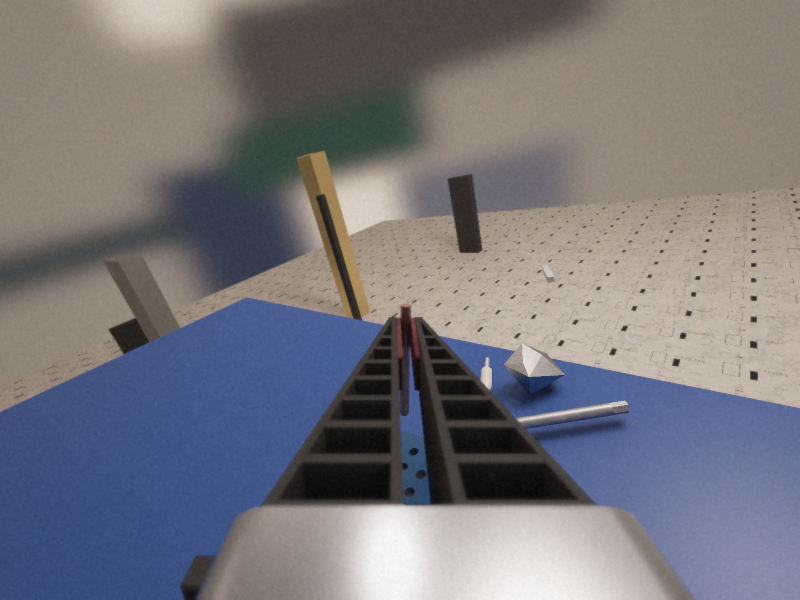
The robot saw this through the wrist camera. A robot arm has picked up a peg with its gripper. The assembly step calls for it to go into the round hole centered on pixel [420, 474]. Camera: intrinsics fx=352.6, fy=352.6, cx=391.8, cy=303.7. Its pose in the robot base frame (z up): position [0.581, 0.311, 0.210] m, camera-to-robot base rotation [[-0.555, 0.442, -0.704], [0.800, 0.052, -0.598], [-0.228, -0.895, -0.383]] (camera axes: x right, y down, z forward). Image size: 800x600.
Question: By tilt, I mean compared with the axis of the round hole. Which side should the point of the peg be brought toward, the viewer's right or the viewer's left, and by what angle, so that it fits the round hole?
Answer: The viewer's right, 13°
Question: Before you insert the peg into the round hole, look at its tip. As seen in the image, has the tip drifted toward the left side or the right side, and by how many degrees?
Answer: The left side, 13 degrees
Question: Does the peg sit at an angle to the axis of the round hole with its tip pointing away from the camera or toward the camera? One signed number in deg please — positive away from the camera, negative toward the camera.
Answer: -1
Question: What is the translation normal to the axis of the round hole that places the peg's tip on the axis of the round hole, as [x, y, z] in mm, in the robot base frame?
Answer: [18.1, 17.2, 0.0]
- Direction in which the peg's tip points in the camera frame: [0.00, 0.94, 0.34]
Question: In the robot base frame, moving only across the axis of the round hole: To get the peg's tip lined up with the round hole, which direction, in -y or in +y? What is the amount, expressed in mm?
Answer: +y, 17 mm
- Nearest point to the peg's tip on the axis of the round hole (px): (413, 448)
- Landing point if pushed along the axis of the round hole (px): (411, 439)
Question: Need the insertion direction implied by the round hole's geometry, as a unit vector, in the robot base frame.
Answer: [0.00, 0.00, -1.00]
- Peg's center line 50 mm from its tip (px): (405, 332)
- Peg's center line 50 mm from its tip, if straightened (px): (382, 337)
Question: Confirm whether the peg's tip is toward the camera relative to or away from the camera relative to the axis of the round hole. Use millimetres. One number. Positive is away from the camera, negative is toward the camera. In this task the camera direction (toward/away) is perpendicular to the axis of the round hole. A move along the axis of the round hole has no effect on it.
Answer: 25
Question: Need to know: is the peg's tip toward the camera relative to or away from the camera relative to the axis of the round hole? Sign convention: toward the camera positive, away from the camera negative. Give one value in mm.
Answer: -25
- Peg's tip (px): (404, 415)
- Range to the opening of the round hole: 19.9 cm
